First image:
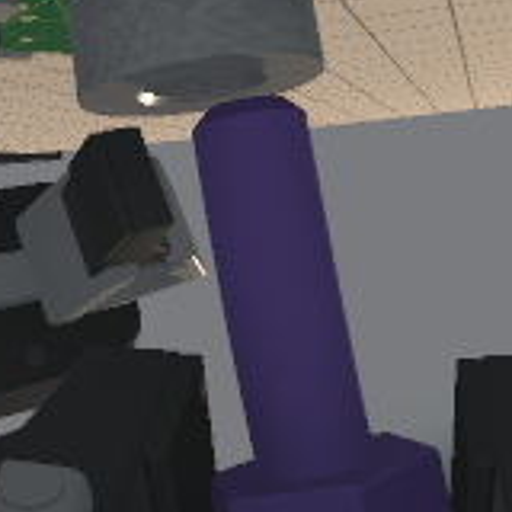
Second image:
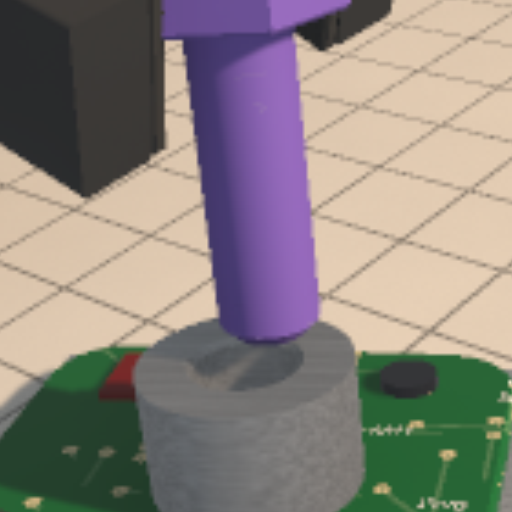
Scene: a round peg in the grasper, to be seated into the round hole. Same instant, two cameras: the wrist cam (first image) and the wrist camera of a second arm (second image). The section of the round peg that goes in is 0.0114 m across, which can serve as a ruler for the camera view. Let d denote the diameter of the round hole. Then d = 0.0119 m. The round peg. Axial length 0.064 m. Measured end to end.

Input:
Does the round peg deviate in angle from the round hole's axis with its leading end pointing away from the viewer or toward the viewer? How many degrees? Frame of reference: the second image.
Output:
Toward, 0.3 deg
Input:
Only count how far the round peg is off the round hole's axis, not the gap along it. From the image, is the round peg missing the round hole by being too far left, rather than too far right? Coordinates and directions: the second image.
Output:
No
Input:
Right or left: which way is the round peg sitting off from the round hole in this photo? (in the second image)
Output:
right
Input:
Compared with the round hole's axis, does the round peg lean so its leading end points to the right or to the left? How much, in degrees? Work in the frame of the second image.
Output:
Right, 0.1 deg
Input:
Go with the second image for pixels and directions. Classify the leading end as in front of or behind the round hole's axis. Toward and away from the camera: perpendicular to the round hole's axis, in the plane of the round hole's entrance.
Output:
Behind
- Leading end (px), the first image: (246, 105)
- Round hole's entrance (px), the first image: (202, 88)
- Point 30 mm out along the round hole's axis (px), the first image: (257, 390)
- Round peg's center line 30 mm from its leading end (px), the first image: (304, 408)
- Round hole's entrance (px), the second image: (244, 361)
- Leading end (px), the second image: (271, 329)
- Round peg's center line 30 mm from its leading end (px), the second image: (241, 68)
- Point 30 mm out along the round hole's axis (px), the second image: (212, 101)
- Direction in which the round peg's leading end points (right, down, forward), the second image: [0.08, 0.89, 0.44]
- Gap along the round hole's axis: 0.002 m
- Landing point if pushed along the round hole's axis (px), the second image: (273, 349)
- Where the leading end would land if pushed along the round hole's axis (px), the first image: (242, 81)
